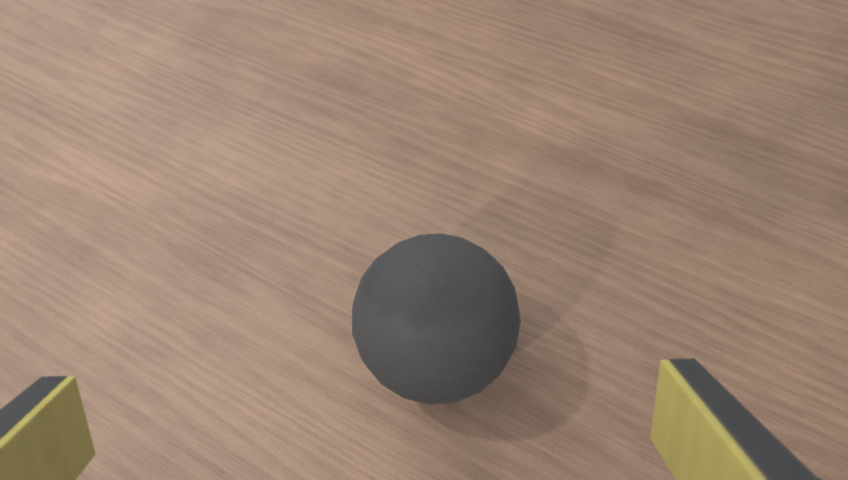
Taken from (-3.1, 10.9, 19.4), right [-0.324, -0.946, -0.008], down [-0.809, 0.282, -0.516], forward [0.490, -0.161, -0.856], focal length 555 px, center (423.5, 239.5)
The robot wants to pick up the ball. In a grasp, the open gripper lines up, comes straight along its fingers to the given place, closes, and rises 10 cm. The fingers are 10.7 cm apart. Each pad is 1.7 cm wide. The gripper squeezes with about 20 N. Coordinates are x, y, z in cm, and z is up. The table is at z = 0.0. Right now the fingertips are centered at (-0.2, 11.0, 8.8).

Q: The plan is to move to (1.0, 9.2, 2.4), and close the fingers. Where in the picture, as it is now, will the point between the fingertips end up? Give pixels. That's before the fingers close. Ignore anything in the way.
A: (436, 404)

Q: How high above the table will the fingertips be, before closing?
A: 2.4 cm

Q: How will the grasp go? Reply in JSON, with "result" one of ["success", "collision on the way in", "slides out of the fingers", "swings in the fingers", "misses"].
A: {"result": "slides out of the fingers"}
